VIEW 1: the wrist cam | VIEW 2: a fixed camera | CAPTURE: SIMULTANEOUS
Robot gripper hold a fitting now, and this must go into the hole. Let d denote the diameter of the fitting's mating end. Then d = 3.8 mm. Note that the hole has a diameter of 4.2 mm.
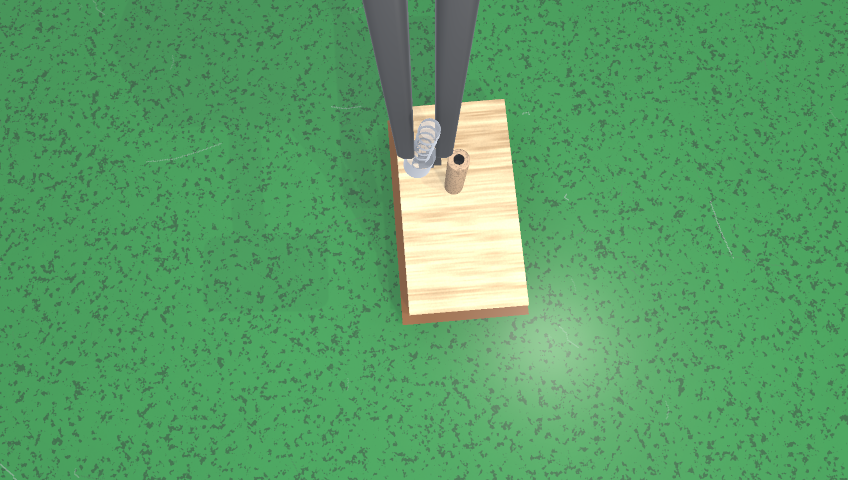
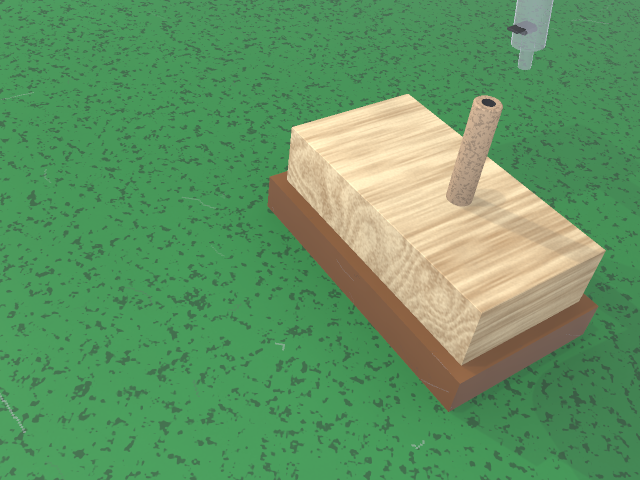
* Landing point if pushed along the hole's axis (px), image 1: [416, 173]
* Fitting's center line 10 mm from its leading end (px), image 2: [529, 35]
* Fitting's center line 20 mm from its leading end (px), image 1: [420, 155]
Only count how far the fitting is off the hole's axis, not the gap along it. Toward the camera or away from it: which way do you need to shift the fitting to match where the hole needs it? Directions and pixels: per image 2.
Toward
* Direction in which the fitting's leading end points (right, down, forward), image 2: [0.04, 0.76, 0.65]
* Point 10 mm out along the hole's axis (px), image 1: [460, 149]
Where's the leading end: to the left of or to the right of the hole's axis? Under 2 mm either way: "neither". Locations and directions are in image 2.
Right
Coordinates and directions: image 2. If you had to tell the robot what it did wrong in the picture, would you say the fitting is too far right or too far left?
I'd say it's too far right.
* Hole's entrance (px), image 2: [488, 102]
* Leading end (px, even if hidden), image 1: [415, 168]
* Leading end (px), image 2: [524, 67]
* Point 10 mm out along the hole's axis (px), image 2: [498, 71]
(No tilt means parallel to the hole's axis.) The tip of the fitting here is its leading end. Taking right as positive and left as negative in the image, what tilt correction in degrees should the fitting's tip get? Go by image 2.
-9°
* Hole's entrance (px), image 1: [458, 159]
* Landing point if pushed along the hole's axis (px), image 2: [518, 83]
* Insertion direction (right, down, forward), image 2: [-0.11, 0.73, 0.68]
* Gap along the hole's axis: 5.5 mm
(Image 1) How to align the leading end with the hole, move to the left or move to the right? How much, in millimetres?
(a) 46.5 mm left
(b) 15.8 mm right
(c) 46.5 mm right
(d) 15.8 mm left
b
